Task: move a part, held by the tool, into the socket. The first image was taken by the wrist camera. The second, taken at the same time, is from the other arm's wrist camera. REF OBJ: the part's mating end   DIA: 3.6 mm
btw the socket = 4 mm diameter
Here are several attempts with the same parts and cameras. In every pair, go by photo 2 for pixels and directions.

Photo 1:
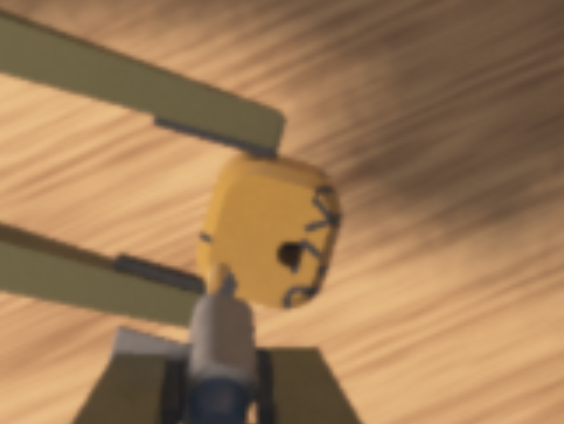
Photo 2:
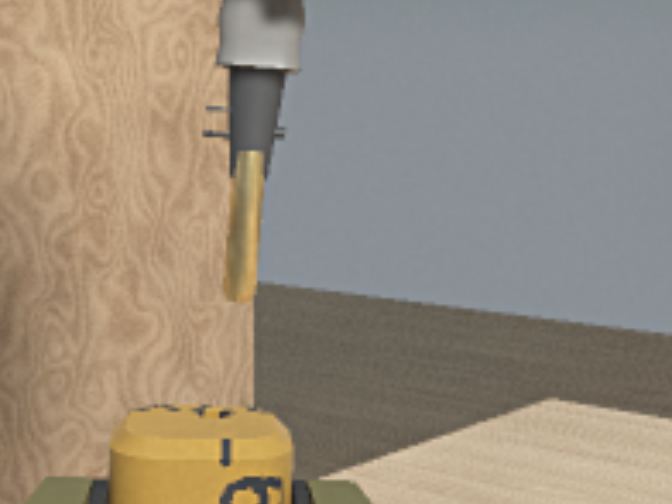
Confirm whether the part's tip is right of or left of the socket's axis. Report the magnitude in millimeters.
2.5 mm right
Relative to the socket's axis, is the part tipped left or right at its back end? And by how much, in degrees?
4 deg right
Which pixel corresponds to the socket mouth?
[214, 413]

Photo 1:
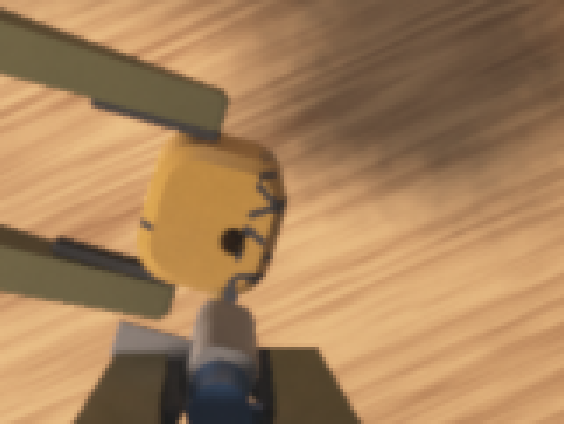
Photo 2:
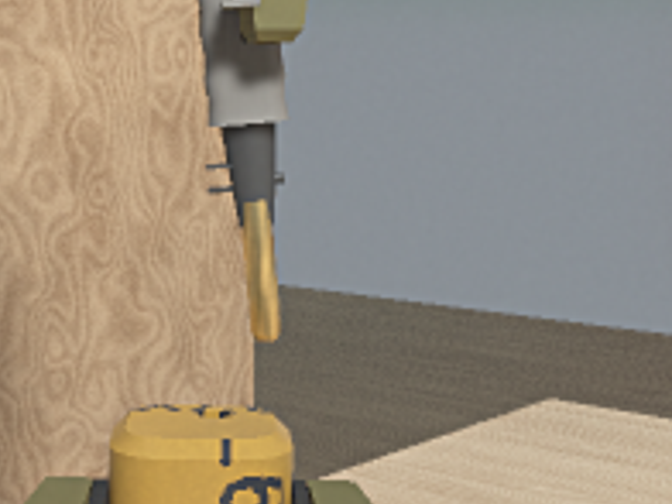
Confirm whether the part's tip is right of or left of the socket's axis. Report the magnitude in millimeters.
6.0 mm right
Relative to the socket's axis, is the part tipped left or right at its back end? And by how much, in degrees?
6 deg left
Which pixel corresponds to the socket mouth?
[214, 413]

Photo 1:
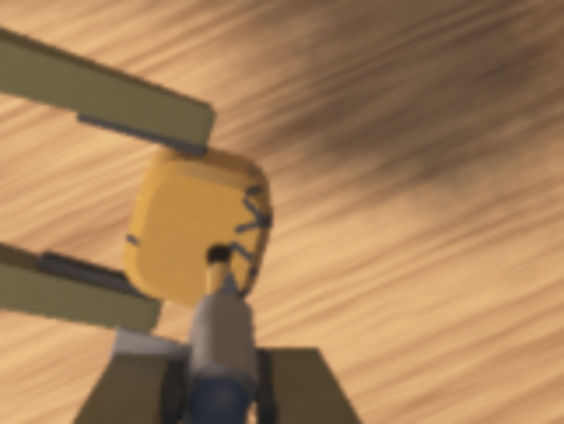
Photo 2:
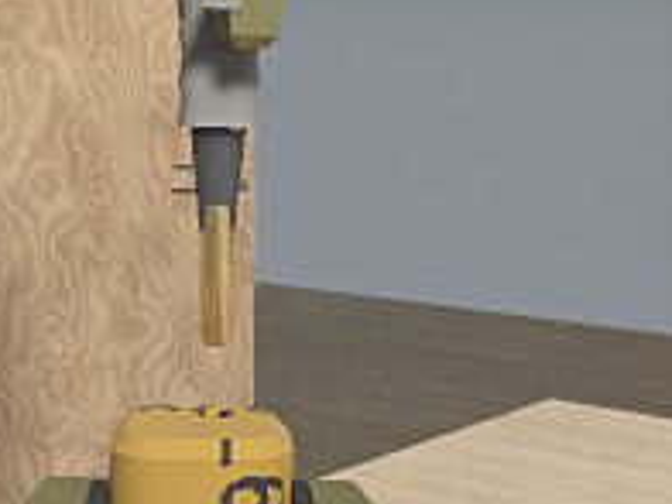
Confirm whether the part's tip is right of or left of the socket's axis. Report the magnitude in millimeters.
0.0 mm
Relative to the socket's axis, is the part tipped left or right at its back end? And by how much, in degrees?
0 deg
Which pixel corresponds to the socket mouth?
[214, 413]
